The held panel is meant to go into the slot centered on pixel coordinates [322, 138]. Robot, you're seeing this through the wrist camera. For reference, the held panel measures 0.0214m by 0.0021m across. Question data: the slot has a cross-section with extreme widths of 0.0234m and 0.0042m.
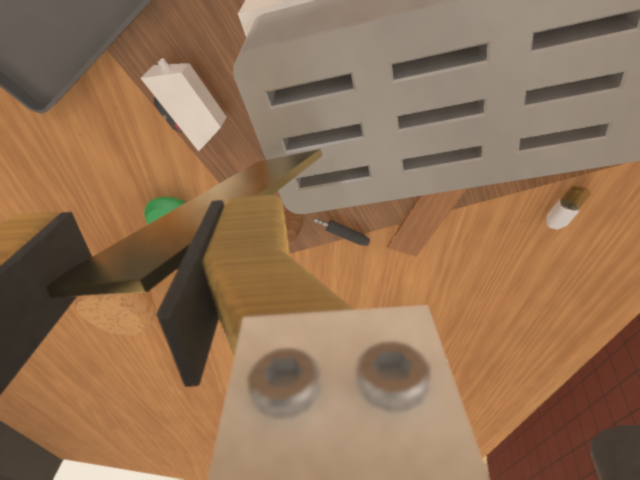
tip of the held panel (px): (289, 158)
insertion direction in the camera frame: [0.03, -0.71, 0.70]
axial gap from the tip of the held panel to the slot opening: 3.9 mm
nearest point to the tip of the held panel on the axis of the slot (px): (321, 145)
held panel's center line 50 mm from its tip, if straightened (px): (268, 293)
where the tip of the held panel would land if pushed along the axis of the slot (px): (290, 151)

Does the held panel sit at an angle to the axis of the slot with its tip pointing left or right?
right

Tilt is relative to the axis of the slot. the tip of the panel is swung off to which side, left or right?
right

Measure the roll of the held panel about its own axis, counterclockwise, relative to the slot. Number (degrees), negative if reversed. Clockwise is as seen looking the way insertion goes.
+6

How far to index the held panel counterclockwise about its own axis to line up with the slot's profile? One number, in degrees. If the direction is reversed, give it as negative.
-6

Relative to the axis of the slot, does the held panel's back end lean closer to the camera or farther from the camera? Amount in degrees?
closer, 16°

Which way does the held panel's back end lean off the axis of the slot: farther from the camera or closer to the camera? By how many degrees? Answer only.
closer, 16°

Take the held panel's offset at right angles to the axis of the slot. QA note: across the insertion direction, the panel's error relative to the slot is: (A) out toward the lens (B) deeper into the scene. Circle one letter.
B

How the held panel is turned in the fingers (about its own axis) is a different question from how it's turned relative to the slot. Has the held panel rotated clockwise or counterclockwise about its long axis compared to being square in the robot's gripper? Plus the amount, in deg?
counterclockwise, 11°
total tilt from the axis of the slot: 25°
